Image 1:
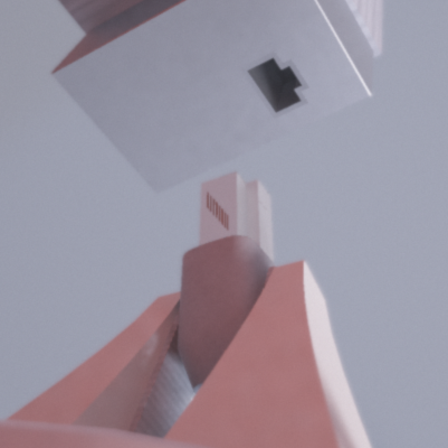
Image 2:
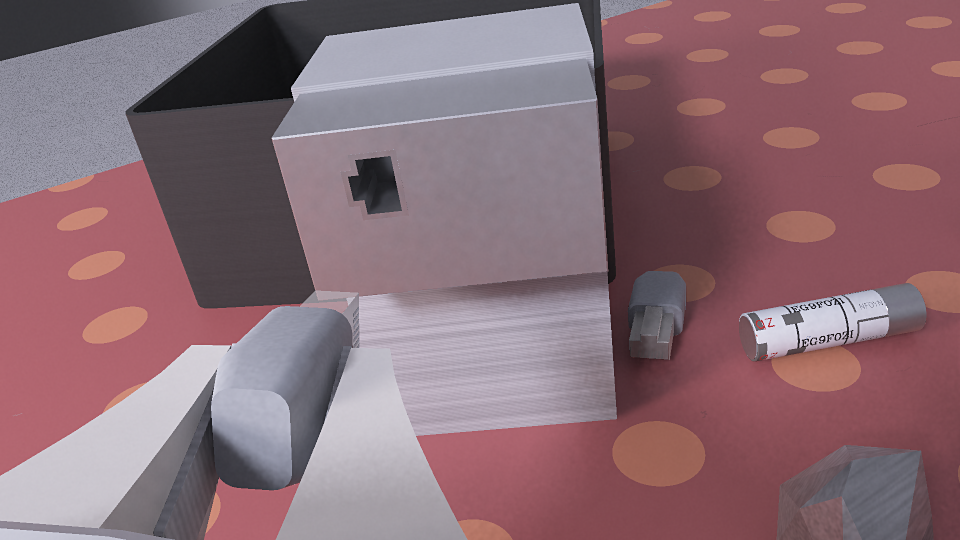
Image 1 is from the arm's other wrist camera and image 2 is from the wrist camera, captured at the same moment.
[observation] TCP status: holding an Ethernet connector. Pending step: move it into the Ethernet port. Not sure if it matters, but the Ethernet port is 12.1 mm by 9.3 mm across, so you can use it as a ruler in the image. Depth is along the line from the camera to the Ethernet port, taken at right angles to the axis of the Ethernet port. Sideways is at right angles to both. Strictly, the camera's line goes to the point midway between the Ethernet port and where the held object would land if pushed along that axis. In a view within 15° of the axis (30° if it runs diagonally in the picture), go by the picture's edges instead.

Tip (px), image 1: (235, 196)
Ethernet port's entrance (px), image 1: (274, 85)
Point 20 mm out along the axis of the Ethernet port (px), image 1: (261, 129)
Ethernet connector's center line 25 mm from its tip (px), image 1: (236, 321)
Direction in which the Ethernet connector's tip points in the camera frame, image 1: [-0.15, -0.77, 0.61]
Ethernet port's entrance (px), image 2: (378, 185)
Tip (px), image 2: (338, 327)
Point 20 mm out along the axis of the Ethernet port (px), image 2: (363, 234)
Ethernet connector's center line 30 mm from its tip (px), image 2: (272, 412)
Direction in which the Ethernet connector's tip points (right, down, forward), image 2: [0.09, -0.27, 0.96]
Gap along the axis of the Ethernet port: 45.9 mm
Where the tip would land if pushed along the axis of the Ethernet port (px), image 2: (378, 194)
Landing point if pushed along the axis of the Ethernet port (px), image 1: (271, 78)

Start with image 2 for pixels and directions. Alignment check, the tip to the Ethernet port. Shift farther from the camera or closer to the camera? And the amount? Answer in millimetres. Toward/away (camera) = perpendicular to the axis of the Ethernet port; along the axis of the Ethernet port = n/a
Closer, 1.8 mm

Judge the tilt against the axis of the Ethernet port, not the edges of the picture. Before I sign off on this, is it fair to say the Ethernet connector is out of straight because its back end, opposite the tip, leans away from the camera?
No

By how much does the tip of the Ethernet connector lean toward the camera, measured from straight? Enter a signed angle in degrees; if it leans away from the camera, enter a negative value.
-14°

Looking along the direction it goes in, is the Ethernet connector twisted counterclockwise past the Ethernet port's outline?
No.

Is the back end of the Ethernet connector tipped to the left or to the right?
left

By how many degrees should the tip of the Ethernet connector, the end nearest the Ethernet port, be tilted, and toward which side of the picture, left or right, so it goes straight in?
8° to the left
